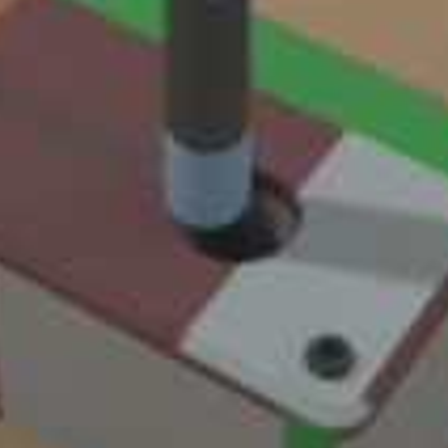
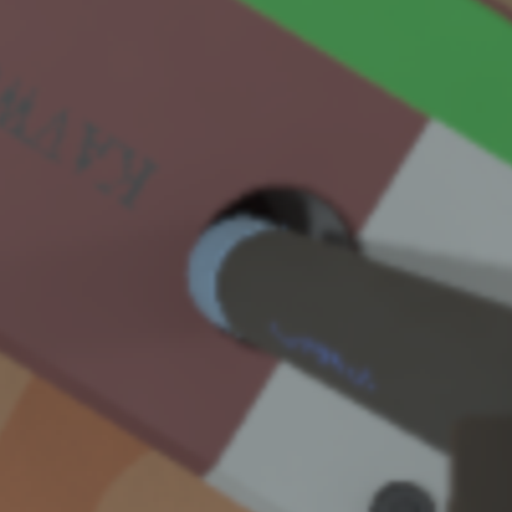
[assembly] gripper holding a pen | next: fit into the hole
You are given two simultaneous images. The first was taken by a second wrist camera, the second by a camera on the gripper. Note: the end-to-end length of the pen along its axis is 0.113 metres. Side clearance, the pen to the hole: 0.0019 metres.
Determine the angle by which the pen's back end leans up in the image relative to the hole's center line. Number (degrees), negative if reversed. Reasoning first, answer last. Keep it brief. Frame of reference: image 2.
Leading end at (241, 273)
50 mm back along its center line: (421, 355)
If it were straight, that would be at (421, 355)
The difference has a component of 0.0 px up in the image
At about 19.7 px/mm, that's 0.0 / 19.7 = 0.0 mm
Its back end leans asin(0.0 / 50) = 0° that way
Final answer: 0

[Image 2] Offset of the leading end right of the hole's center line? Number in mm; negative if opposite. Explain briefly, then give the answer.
Leading end at (241, 273), hole at (281, 269)
Gap along the axis ≈ 1.7 mm
Pushed straight in, it lands at (237, 271)
Its miss has a component of 44.3 px left
Scale that way ≈ 14.46 px/mm
Offset = 44.3 / 14.46 = 3.1 mm
Final answer: -3.1
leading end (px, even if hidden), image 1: (207, 201)
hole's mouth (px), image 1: (239, 212)
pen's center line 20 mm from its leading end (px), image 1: (207, 56)
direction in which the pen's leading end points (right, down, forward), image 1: [0.00, 0.71, 0.70]
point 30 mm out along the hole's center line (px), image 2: (382, 311)
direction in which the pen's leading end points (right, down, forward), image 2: [0.02, 0.03, 1.00]
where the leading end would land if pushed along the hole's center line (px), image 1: (207, 213)

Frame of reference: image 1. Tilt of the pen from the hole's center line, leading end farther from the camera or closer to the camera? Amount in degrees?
0°
